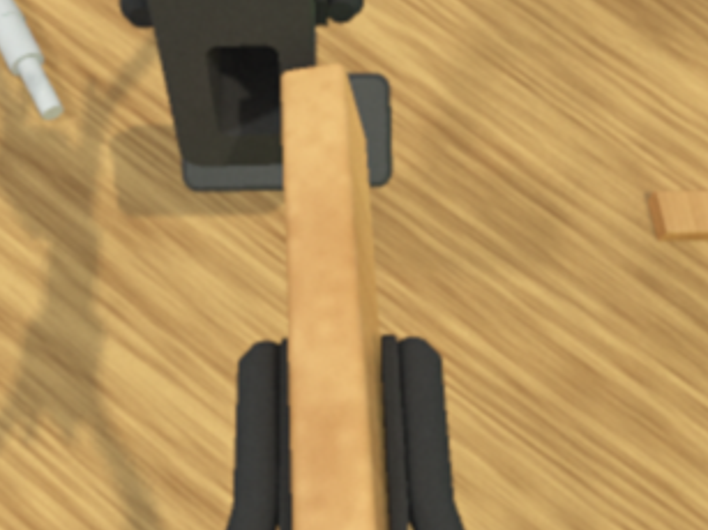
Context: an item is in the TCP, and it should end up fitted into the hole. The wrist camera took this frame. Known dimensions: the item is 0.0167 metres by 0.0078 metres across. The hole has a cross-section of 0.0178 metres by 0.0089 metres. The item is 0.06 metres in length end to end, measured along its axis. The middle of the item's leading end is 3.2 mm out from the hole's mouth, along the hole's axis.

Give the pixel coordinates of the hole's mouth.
(246, 92)
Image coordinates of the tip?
(324, 110)
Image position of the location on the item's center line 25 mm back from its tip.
(334, 285)
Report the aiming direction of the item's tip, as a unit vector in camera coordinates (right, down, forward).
[-0.04, -0.82, 0.57]
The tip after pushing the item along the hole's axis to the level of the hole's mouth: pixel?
(324, 90)
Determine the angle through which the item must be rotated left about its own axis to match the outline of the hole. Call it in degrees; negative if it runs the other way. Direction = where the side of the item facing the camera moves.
-9.8
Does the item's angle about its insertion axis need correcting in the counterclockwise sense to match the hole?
No.
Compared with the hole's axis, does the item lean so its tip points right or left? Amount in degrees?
1.4° left
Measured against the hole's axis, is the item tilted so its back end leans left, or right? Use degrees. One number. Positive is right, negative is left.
+1.4
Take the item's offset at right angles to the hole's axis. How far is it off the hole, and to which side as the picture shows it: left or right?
9.7 mm to the right
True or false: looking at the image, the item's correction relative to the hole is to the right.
False
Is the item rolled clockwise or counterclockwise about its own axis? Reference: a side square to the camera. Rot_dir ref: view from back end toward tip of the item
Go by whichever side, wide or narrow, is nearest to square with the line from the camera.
counterclockwise
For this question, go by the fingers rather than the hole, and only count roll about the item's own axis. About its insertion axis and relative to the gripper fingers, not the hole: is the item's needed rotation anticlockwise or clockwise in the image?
clockwise
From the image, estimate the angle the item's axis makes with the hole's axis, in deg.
1.4
